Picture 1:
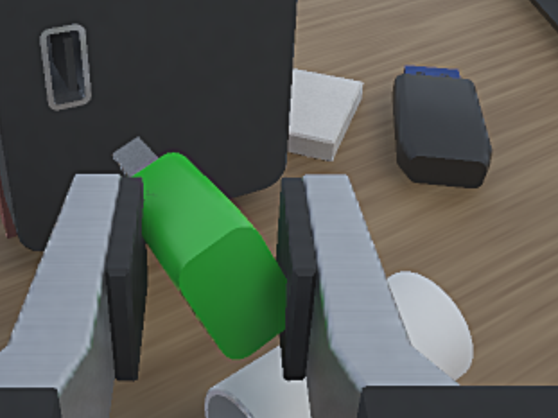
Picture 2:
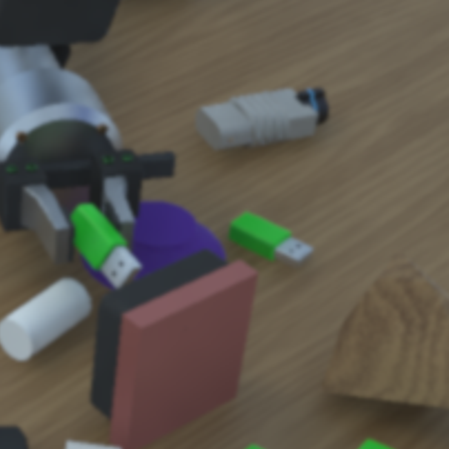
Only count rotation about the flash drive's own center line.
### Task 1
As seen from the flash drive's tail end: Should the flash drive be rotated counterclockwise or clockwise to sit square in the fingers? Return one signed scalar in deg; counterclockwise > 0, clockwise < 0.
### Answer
-29
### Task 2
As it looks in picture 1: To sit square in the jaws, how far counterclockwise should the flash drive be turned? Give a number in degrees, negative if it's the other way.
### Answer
-29
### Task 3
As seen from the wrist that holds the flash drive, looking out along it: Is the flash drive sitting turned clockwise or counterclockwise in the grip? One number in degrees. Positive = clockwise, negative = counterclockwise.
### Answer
-29
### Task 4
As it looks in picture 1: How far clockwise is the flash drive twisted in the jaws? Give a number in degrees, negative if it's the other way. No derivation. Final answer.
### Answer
-29
